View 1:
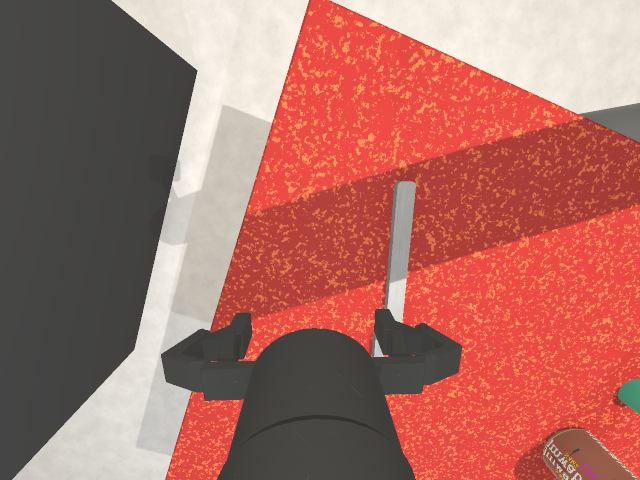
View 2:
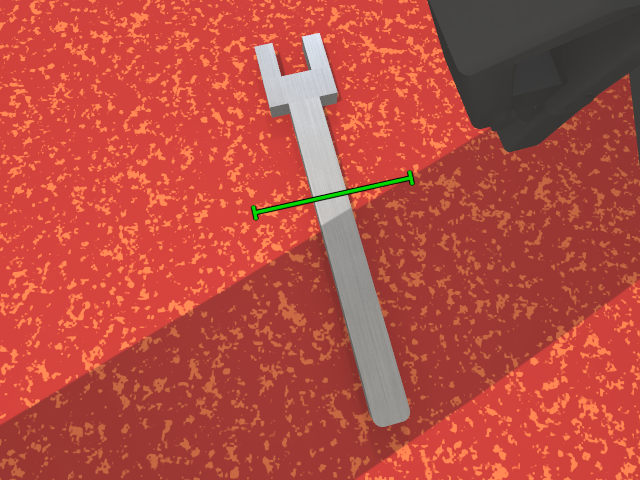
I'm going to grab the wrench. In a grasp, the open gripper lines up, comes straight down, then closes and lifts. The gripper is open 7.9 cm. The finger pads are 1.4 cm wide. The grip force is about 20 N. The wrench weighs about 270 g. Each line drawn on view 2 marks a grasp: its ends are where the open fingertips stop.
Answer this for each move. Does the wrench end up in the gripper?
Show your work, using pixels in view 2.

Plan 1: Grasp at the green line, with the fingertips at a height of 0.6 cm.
Open fingertips: (254, 212) and (410, 177)
Way in: clear.
The fingers overlap it by 0.3 cm from their tips.
Width at the pads: 1.5 cm
Once gripped, the pads press on it head-on.
Weight: about 270 g
Center of mass: (328, 194), 0.1 cm horizontally from the middle of where it's gripped
The pads can hold that.
Answer: Yes.
